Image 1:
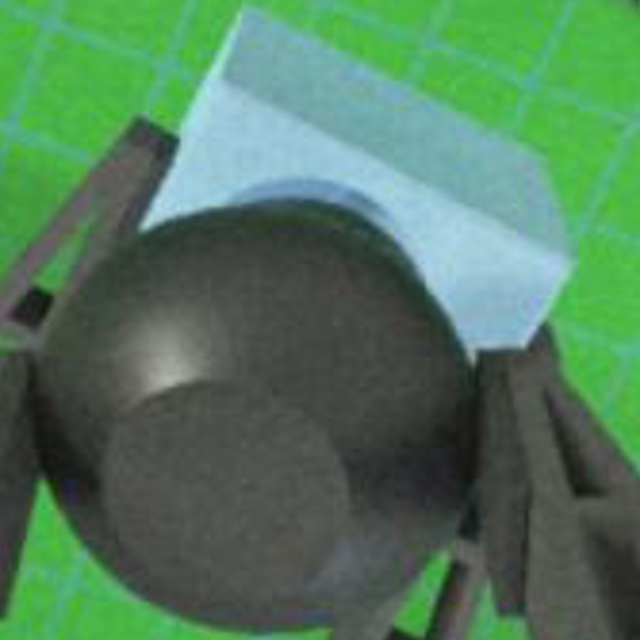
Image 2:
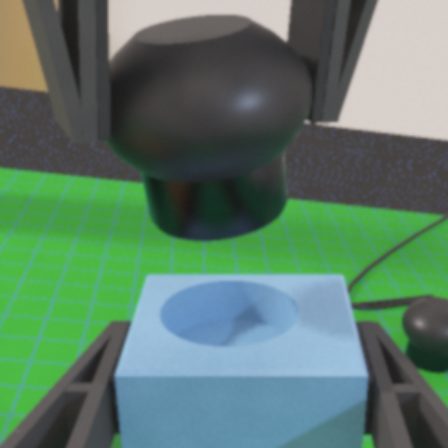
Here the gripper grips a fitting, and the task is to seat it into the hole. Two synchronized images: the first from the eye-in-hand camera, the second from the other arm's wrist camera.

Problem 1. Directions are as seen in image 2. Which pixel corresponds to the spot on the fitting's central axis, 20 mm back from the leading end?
(205, 116)
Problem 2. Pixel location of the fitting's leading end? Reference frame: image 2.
(219, 209)
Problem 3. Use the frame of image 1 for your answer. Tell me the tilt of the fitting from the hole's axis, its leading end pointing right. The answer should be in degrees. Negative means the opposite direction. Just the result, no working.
+7.7
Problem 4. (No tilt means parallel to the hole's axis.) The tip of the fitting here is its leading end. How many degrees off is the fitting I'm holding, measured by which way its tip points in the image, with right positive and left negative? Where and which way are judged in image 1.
7.7°
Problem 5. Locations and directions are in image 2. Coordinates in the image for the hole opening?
(229, 310)
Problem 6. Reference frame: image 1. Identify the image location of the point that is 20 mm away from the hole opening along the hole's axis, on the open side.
(294, 366)
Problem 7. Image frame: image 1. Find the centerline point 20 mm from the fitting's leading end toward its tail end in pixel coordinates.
(263, 406)
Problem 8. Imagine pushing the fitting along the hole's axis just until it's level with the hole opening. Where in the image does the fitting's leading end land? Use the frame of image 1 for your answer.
(308, 253)
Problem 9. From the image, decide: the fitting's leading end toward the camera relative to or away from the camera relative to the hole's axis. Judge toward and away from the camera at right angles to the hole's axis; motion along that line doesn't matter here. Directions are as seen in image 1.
toward
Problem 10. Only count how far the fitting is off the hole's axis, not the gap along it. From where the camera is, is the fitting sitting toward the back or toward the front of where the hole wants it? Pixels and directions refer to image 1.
front
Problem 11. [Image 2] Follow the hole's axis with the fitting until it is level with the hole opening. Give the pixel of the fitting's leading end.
(221, 299)
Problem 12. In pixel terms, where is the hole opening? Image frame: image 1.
(301, 298)
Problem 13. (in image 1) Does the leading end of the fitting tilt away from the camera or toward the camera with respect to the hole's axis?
toward
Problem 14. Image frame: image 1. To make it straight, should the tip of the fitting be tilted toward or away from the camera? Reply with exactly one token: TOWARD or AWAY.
AWAY
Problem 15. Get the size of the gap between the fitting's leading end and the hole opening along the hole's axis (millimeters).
20.9 mm
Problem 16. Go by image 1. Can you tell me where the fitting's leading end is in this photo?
(301, 321)
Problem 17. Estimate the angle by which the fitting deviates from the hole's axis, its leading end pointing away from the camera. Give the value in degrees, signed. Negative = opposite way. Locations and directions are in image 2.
+5.1
